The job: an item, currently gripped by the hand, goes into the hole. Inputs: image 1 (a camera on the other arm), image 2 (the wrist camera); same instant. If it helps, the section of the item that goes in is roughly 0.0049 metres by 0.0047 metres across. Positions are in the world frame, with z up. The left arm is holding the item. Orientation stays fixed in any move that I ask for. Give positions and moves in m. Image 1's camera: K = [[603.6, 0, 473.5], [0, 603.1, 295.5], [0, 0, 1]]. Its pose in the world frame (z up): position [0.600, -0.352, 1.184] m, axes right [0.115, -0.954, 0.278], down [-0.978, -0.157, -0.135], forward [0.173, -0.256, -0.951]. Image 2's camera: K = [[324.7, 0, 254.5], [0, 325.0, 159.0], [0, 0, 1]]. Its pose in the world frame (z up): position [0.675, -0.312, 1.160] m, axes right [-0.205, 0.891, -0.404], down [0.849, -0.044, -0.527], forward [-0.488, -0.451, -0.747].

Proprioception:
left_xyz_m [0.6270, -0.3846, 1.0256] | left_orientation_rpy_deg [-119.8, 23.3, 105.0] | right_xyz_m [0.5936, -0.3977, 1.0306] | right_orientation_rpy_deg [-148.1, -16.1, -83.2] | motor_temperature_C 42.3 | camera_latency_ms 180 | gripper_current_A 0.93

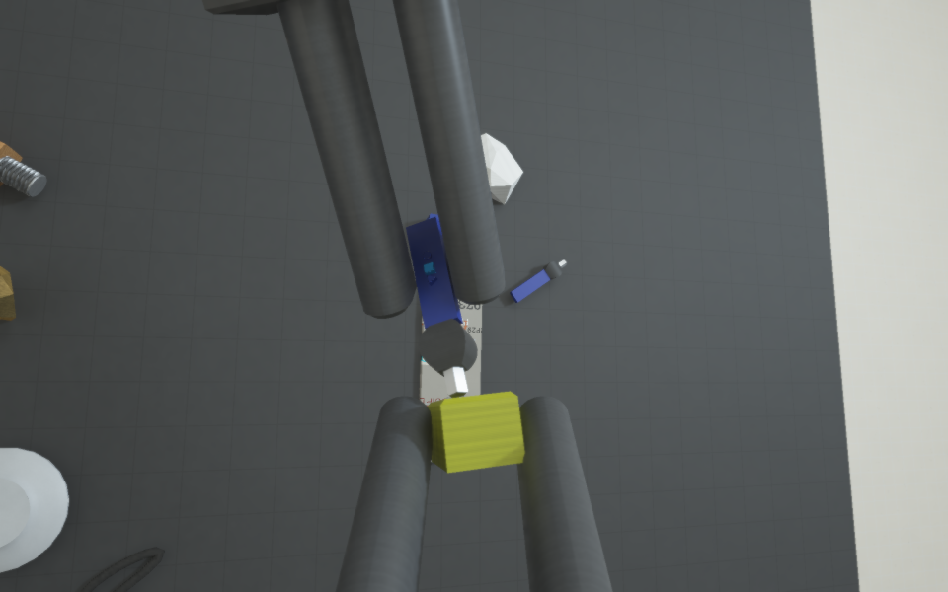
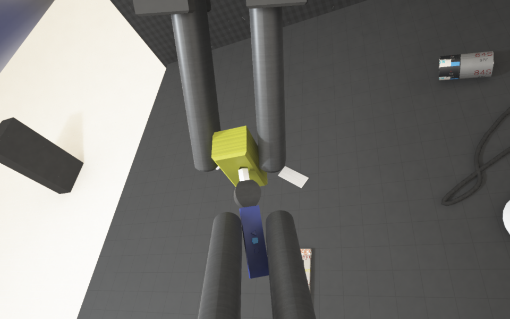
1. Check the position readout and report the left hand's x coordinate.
0.6270 m
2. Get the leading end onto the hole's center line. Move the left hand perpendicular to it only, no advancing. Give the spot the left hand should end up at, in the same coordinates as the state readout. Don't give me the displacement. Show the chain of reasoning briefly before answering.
Now at [0.6270, -0.3846, 1.0256]
Move by [0.0000, -0.0003, -0.0014]
x: 0.6270 + 0.0000 = 0.6270
y: -0.3846 - 0.0003 = -0.3849
z: 1.0256 - 0.0014 = 1.0242
Answer: [0.6270, -0.3849, 1.0242]
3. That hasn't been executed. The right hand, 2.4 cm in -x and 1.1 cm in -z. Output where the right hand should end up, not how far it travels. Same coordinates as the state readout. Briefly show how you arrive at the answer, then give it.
Now at [0.5936, -0.3977, 1.0306]
Move by [-0.0240, 0.0000, -0.0110]
x: 0.5936 - 0.0240 = 0.5696
y: -0.3977 + 0.0000 = -0.3977
z: 1.0306 - 0.0110 = 1.0196
Answer: [0.5696, -0.3977, 1.0196]
